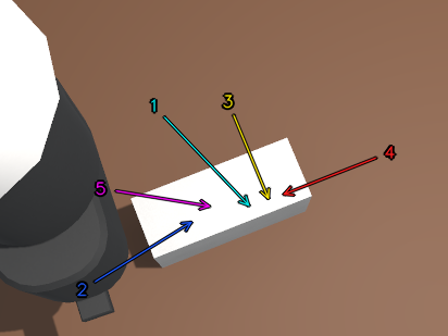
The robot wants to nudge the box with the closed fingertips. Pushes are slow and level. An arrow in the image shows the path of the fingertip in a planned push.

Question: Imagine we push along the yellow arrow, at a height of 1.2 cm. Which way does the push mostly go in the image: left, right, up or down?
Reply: down

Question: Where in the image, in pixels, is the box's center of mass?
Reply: (222, 205)

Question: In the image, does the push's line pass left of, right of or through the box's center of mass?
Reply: Right of it

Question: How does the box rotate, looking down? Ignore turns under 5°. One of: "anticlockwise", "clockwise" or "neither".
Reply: clockwise
